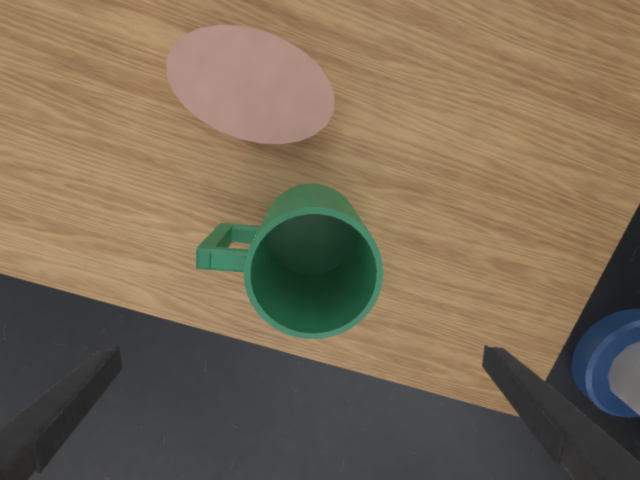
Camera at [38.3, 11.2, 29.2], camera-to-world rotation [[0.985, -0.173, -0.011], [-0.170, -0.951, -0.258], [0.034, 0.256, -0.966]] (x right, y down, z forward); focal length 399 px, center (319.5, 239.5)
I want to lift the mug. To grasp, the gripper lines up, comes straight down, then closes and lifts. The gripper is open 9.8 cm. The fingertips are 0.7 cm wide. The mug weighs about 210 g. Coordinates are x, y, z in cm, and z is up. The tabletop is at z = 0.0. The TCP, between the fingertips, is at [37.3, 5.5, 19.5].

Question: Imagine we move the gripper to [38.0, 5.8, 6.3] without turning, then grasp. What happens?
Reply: It's held firmly, and lifts cleanly.

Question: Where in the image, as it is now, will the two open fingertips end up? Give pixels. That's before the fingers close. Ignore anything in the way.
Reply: [232, 228] and [399, 229]
